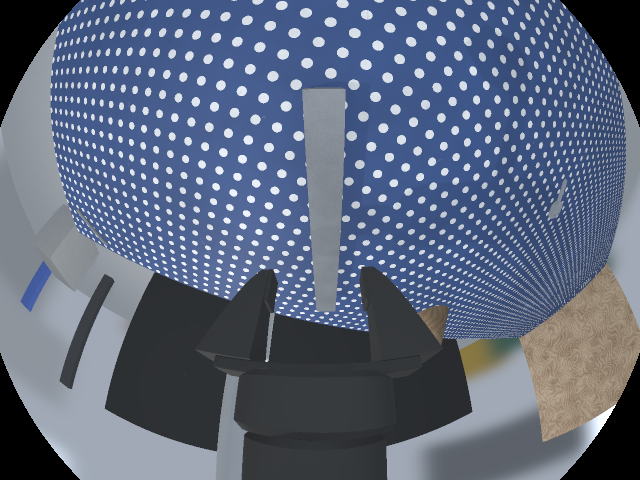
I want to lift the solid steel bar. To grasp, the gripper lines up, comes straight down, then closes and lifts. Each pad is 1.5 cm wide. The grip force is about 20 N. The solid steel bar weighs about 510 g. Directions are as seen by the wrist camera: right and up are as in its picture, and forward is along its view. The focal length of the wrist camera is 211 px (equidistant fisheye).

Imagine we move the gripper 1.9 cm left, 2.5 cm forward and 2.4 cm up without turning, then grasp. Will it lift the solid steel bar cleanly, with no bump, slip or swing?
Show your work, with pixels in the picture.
Open fingertips: [257, 236] and [327, 234]
Their height above the table: 0.7 cm
Way in: a finger hits the solid steel bar at [328, 238].
Answer: No.

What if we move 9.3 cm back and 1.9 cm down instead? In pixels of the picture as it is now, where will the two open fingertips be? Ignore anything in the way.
[205, 413] and [429, 416]

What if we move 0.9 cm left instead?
[262, 274] and [346, 273]

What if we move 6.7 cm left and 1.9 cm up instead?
[184, 244] and [248, 242]
